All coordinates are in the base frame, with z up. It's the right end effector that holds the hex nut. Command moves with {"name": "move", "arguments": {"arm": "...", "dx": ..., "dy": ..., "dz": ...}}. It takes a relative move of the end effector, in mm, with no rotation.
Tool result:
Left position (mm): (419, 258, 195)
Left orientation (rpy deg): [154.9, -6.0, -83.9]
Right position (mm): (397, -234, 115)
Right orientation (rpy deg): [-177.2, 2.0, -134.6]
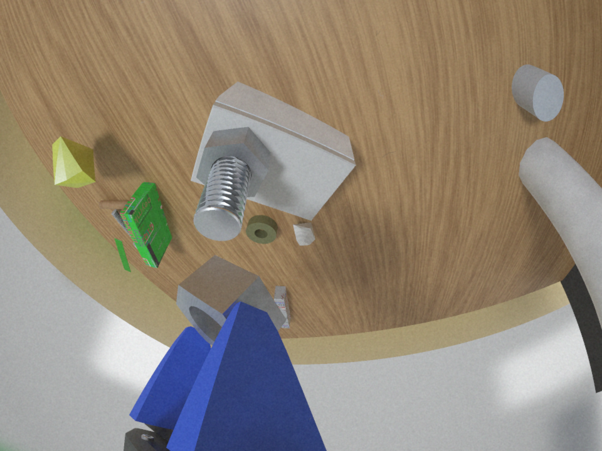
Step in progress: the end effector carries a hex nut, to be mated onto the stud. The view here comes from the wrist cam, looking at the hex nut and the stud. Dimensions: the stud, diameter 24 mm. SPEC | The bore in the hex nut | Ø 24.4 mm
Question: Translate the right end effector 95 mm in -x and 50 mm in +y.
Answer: {"name": "move", "arguments": {"arm": "right", "dx": -95, "dy": 50, "dz": 0}}
